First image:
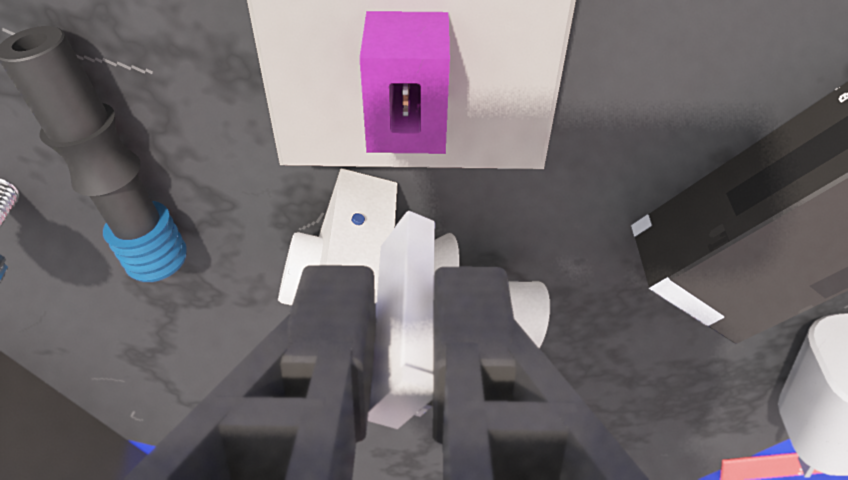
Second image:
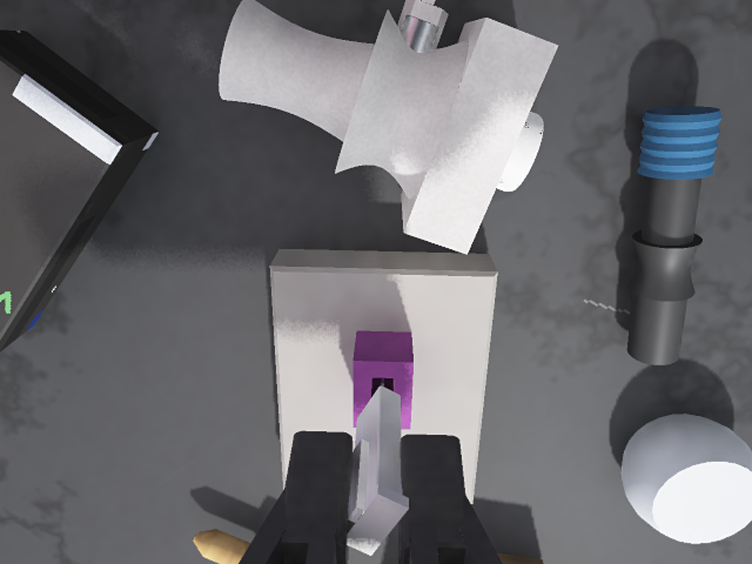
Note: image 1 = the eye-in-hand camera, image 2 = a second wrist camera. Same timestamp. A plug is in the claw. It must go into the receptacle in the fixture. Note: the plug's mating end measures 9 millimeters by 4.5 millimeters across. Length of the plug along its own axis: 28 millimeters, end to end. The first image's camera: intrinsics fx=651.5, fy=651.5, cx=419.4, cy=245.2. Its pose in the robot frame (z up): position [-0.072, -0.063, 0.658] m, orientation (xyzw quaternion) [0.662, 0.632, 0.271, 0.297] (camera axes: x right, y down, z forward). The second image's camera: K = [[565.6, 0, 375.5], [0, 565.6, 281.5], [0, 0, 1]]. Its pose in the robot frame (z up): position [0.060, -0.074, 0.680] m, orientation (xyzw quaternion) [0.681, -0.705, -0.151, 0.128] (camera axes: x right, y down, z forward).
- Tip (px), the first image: [406, 233]
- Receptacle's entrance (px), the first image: [405, 109]
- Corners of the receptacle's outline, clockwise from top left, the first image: [388, 82], [421, 83], [420, 133], [390, 133]
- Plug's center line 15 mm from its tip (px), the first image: [403, 315]
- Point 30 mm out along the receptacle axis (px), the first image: [397, 252]
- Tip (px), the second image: [378, 407]
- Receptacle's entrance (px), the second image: [382, 396]
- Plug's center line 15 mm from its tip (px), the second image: [376, 461]
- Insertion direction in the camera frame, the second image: [0.02, -0.39, 0.92]
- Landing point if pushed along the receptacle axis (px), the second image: [380, 358]
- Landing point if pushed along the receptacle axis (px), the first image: [410, 156]

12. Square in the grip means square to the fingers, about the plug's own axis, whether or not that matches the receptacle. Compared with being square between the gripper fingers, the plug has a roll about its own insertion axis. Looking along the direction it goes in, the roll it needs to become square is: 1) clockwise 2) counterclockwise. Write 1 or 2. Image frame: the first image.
2

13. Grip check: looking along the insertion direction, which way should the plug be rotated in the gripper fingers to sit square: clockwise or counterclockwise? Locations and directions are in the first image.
Counterclockwise

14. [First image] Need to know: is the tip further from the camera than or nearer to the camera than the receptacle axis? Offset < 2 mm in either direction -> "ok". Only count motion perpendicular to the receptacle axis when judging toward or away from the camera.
Further

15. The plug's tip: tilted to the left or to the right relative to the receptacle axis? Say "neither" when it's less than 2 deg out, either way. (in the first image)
neither

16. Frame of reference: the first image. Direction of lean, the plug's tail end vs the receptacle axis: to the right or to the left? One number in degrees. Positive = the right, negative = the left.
0.0

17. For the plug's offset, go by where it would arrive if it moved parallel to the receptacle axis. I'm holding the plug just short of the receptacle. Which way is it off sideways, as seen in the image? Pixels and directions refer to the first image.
Right.

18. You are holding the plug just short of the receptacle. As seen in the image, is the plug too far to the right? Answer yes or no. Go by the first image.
Yes

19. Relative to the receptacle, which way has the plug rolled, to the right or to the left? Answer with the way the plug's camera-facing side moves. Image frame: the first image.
Right

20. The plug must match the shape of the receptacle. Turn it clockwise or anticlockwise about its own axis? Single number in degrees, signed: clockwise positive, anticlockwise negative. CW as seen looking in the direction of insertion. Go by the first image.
-29.2

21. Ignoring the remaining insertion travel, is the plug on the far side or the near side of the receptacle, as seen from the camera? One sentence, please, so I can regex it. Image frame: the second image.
It is on the near side.

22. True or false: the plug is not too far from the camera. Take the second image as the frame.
True
